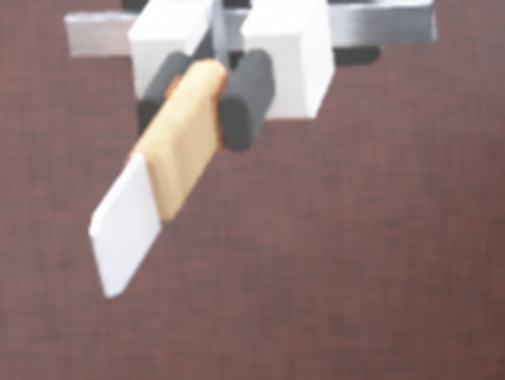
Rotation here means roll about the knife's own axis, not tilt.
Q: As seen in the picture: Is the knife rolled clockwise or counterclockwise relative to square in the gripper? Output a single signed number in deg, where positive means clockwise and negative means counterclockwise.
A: -5.3

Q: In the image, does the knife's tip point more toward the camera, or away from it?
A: toward

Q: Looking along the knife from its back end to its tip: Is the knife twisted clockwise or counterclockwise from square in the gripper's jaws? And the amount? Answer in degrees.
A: 5.3° clockwise

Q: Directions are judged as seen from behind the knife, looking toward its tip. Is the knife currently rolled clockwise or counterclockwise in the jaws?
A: clockwise
